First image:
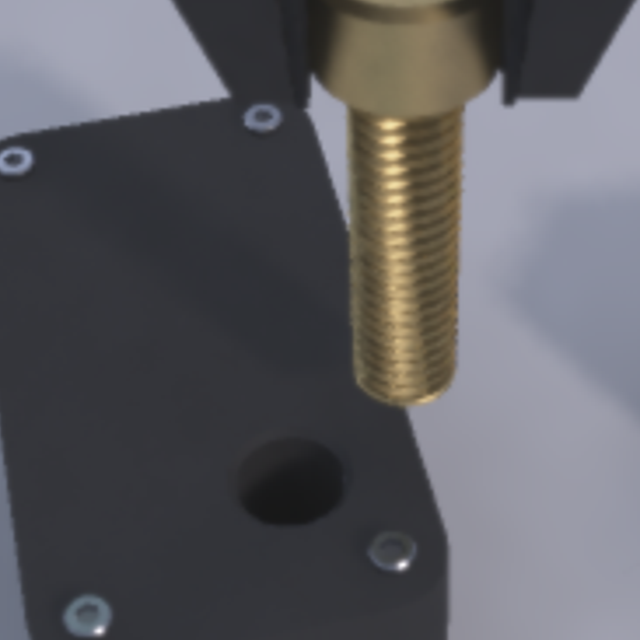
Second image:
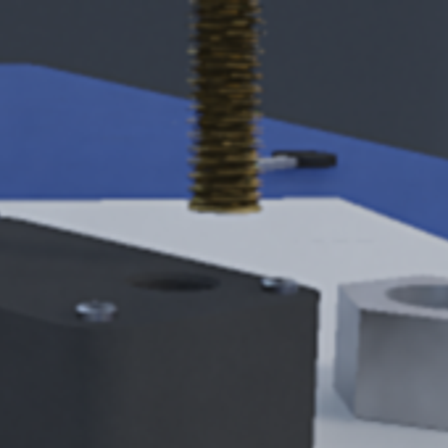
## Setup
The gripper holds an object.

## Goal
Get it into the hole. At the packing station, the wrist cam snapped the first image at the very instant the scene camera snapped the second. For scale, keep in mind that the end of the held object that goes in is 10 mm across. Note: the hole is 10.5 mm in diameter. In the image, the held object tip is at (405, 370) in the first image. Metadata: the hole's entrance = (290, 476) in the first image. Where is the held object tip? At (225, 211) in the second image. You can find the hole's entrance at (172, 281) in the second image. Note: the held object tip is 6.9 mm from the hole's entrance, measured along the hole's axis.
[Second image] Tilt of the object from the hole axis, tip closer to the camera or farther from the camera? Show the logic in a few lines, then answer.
If it were straight, the object would be seen about 82° from end-on
It's seen about 85° from end-on
Its top leans 85 - 82 = 3° farther from the camera, so its tip points closer to the camera
Answer: Closer
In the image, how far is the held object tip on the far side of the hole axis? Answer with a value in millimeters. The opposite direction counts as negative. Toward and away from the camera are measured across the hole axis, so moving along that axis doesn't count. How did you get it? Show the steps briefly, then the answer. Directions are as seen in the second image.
The second image: tip at (225, 211), hole at (172, 281)
The first image: tip at (405, 370), hole at (290, 476)
Let g be the gap along the axis, d the offset away from the second image's camera, and s the offset to the right in the second image
s ≈ 6.3 mm
In the second image it looks 8.9 mm out along the axis: 0.98 g + 0.19 d = 8.9
In the first image it looks 11.7 mm across the axis (right is positive): 0.57 d + 0.82 s = 11.7
Solving: g = 6.9 mm, d = 11.5 mm
Answer: 11.5
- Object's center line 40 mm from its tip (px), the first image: (404, 28)
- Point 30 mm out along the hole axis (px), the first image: (270, 260)
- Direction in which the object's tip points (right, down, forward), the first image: [0.00, 0.72, 0.70]
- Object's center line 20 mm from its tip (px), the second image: (225, 43)
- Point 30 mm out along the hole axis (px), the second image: (175, 18)
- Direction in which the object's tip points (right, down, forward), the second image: [-0.03, 0.94, 0.33]
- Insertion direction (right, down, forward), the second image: [-0.05, 0.92, 0.38]
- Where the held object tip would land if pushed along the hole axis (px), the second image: (223, 266)
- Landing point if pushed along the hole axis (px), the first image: (405, 416)
